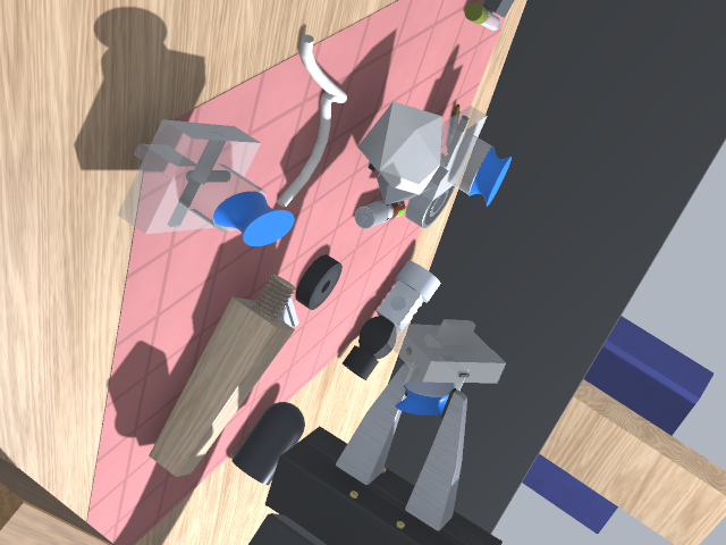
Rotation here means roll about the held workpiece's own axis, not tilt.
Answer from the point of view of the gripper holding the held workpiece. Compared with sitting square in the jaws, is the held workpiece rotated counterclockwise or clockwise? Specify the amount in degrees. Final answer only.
counterclockwise, 31°
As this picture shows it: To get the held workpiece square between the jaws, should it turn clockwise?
no
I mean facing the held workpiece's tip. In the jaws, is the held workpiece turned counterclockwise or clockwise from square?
clockwise
